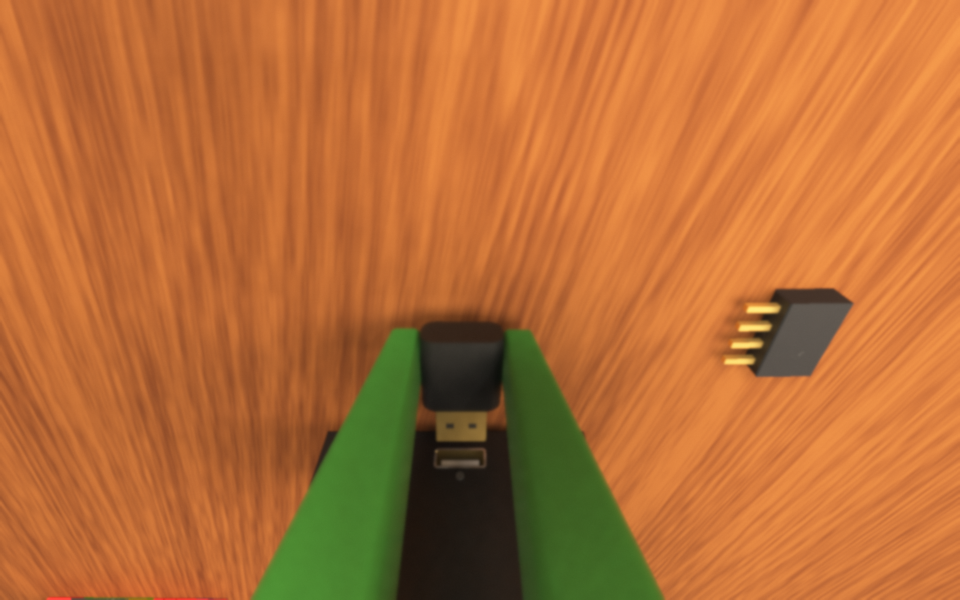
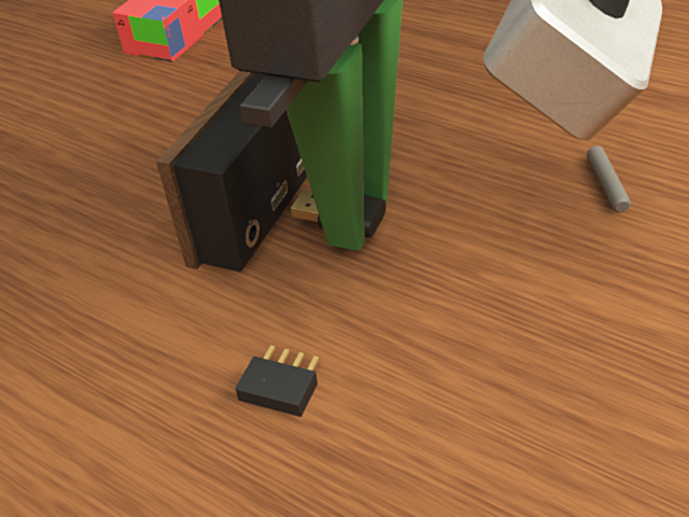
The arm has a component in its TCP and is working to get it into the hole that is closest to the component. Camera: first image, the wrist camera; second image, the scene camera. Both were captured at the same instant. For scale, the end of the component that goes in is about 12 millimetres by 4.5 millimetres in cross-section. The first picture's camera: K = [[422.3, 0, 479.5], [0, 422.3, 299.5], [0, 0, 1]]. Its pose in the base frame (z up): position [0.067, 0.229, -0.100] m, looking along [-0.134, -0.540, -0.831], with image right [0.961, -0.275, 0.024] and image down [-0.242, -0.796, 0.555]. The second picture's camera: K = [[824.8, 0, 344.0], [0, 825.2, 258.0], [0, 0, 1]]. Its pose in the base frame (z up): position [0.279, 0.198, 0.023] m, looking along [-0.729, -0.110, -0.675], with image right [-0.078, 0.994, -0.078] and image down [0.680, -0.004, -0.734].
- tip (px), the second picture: (297, 202)
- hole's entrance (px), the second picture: (279, 195)
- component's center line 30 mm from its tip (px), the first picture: (462, 340)
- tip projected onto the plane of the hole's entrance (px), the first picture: (461, 452)
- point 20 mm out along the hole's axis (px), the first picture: (460, 403)
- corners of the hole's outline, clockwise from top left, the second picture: (285, 181), (287, 190), (273, 210), (271, 200)
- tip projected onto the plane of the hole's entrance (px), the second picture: (279, 199)
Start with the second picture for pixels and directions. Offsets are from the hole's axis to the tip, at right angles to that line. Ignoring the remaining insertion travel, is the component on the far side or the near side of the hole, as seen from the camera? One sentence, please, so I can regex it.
It is on the far side.
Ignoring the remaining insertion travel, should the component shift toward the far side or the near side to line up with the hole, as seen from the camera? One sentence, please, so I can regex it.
It should shift toward the near side.
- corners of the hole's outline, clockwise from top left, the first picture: (436, 450), (483, 450), (484, 466), (435, 466)
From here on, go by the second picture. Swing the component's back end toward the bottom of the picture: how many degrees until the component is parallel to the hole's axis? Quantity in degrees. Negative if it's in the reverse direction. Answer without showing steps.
0
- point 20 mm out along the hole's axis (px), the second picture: (328, 205)
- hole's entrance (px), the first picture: (460, 457)
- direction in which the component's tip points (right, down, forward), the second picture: [-0.92, -0.20, 0.33]
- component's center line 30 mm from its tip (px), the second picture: (372, 217)
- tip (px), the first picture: (461, 434)
